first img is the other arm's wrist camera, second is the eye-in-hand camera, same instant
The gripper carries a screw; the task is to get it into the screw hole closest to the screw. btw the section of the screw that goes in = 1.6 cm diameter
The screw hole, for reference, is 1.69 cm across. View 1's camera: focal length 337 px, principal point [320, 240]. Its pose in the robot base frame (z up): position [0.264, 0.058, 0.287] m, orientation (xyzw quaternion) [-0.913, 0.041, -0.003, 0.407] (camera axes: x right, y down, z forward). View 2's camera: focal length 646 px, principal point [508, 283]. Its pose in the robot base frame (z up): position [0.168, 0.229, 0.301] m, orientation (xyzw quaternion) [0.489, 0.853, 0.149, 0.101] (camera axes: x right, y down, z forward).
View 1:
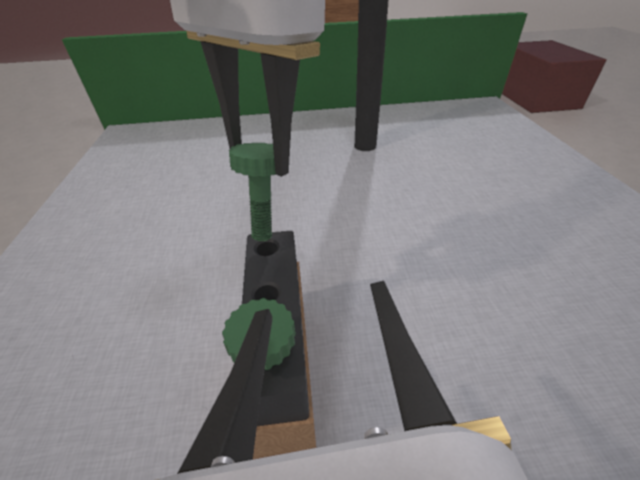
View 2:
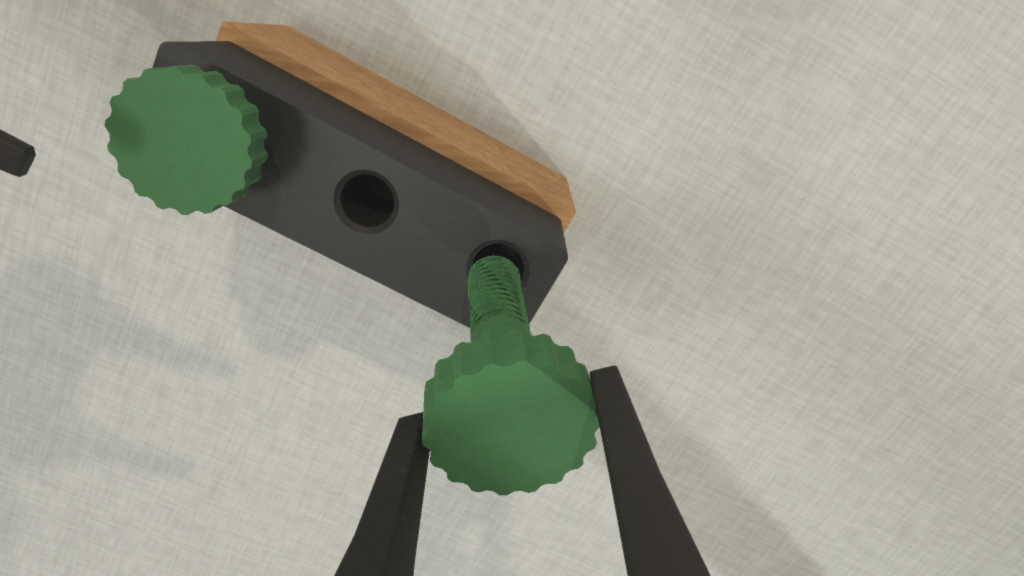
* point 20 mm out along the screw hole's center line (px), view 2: [494, 292]

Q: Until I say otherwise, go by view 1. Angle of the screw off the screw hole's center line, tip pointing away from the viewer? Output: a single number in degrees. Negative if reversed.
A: -9.3

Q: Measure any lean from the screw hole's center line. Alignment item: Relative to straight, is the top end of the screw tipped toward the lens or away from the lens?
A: The top end is tipped 9.3° away from the lens.
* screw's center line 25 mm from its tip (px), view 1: [260, 206]
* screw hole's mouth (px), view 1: [266, 247]
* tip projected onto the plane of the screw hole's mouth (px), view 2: [495, 263]
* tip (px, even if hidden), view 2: [493, 277]
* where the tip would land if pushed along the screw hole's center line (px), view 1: [264, 248]

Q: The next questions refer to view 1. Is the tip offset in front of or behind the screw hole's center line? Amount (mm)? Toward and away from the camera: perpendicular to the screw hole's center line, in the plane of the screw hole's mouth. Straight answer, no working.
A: 1 mm in front
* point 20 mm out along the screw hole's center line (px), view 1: [263, 227]
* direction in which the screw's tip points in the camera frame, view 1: [-0.06, 0.85, 0.52]
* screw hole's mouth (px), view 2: [497, 270]
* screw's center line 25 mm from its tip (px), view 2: [499, 324]
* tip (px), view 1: [261, 236]

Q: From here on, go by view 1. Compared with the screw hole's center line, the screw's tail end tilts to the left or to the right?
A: right

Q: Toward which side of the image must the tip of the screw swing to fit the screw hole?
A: Right
